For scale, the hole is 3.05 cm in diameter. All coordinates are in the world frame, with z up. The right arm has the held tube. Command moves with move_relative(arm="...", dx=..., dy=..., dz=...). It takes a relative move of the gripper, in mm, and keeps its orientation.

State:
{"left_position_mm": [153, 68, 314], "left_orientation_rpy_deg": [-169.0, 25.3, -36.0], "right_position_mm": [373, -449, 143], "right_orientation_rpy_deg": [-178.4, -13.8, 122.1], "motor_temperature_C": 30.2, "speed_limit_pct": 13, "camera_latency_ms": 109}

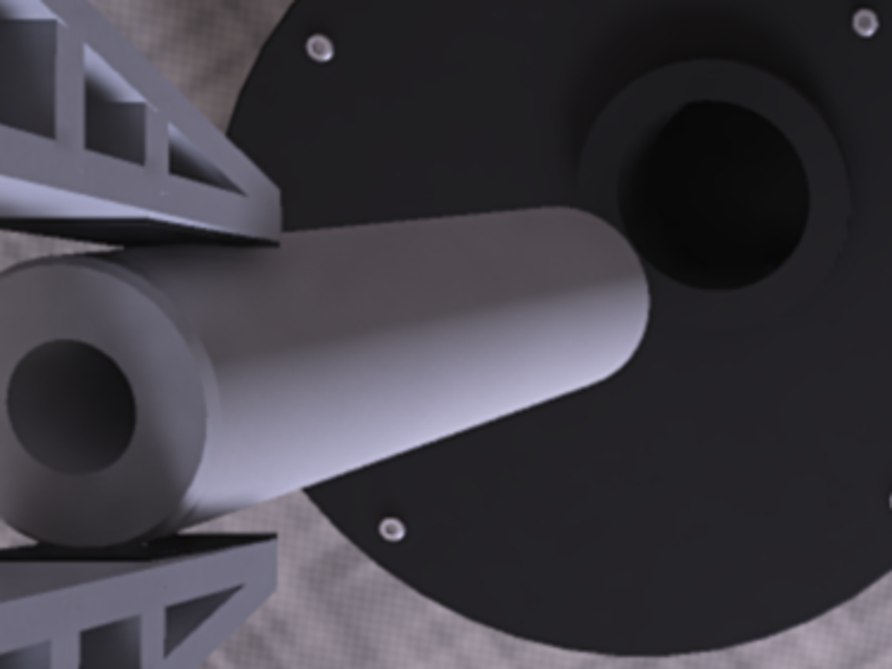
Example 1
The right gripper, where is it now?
[373, -449, 143]

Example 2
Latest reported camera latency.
109 ms

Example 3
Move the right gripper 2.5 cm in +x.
move_relative(arm="right", dx=25, dy=0, dz=0)
